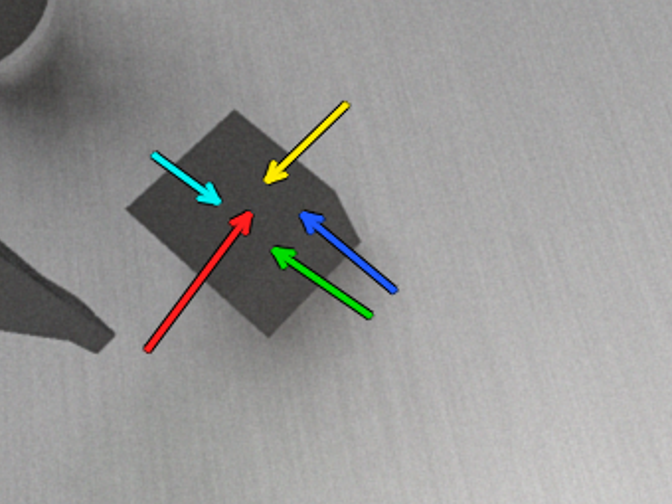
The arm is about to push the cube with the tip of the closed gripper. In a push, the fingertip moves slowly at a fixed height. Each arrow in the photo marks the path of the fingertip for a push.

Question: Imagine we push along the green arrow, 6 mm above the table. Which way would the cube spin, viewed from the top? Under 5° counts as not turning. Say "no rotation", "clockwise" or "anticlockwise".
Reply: no rotation
